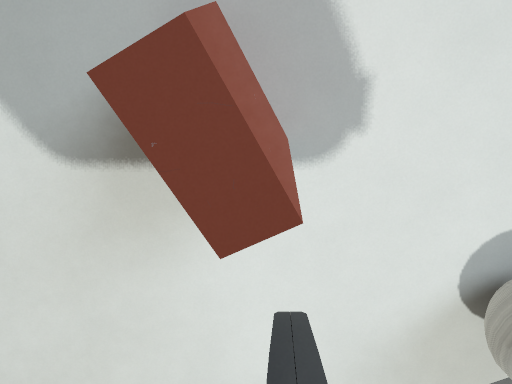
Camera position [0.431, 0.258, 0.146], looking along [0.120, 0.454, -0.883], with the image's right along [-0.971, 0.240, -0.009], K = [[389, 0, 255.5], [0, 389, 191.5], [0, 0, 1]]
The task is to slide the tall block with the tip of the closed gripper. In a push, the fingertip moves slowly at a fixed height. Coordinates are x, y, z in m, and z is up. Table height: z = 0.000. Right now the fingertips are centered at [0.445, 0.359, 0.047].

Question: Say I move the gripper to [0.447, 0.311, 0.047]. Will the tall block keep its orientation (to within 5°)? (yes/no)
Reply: yes

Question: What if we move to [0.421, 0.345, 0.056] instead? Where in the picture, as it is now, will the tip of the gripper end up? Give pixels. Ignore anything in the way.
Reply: [358, 294]

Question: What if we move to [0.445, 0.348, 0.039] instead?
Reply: [281, 278]
